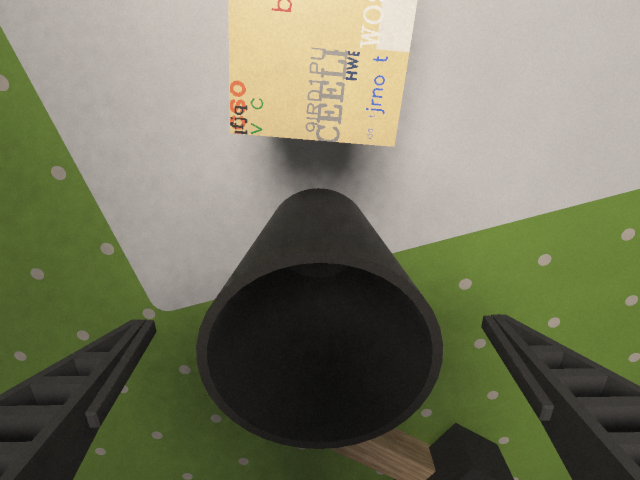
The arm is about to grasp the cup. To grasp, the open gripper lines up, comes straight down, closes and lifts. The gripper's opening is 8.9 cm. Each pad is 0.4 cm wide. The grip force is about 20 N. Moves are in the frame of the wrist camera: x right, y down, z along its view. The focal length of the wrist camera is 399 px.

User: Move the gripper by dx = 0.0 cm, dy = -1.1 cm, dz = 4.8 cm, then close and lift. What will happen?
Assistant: It's held firmly, and lifts cleanly.

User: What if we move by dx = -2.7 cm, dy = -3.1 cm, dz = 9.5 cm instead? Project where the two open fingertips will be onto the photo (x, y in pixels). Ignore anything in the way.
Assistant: (180, 225) and (354, 223)

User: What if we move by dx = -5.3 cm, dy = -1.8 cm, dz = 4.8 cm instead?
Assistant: (70, 254) and (296, 251)

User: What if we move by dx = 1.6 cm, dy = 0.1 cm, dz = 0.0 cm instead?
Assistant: (214, 328) and (539, 324)

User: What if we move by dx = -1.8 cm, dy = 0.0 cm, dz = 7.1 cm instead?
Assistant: (180, 291) and (377, 288)
